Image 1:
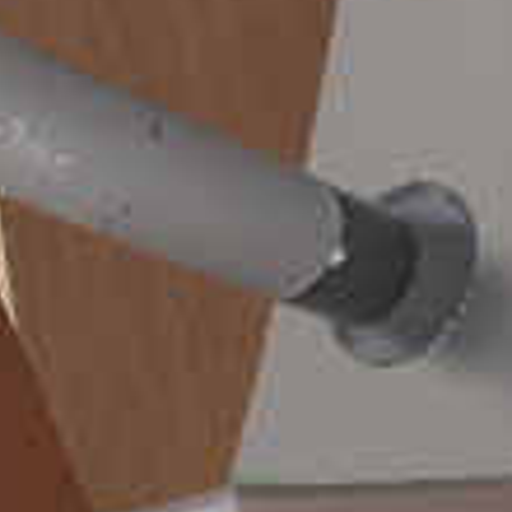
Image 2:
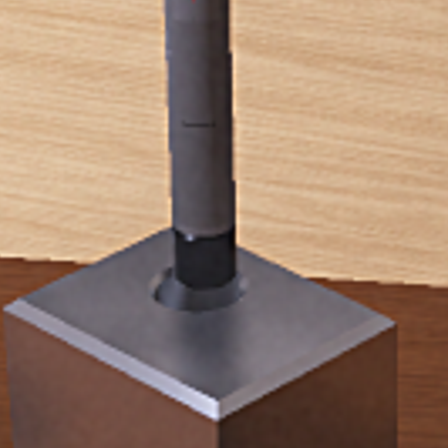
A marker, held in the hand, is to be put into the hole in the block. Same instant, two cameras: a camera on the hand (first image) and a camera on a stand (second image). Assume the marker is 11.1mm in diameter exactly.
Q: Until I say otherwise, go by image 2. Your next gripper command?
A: It's lined up and straight, so push it straight in.
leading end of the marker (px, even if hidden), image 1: (376, 271)
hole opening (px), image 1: (400, 273)
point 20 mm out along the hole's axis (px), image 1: (251, 210)
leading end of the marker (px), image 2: (205, 277)
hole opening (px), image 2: (198, 286)
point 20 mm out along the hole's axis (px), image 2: (194, 188)
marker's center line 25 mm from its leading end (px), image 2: (201, 152)
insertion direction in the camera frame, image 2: [-0.05, 0.86, 0.51]
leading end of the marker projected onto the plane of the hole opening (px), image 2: (205, 282)
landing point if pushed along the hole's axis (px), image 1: (384, 275)
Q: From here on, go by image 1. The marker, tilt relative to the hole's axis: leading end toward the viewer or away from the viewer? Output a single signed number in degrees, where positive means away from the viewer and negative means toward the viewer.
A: 0
